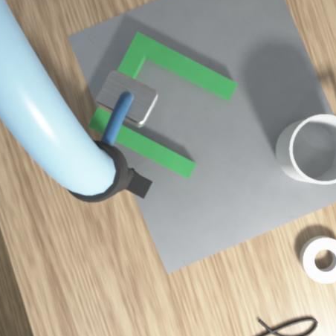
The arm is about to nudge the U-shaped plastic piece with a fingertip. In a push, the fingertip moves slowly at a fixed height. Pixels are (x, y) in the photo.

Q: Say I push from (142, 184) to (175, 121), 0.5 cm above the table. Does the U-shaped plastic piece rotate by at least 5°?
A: Yes.

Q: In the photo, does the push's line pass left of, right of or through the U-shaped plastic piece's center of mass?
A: Right of it

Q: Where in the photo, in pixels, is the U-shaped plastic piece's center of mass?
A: (152, 100)
